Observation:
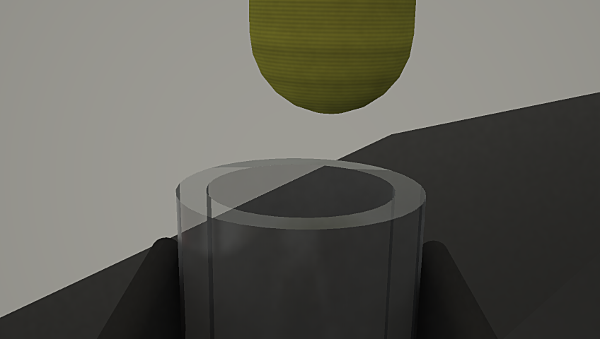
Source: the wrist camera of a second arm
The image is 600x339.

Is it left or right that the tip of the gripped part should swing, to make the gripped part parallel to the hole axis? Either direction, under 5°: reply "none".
none

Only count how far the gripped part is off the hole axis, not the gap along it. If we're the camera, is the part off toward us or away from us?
away from us

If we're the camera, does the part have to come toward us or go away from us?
toward us

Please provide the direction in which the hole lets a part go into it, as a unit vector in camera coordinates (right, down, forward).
[-0.02, 0.96, 0.27]

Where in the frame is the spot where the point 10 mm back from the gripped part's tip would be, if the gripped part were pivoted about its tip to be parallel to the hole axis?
(330, 53)

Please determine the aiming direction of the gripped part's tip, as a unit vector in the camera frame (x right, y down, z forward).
[-0.02, 0.96, 0.27]

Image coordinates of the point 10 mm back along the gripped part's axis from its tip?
(330, 53)

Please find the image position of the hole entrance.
(301, 187)

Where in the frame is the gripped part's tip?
(329, 111)

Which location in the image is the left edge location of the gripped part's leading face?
(313, 110)

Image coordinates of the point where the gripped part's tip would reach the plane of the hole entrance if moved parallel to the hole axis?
(327, 168)

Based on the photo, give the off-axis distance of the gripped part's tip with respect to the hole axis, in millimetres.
13.2 mm

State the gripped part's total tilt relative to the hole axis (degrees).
0°
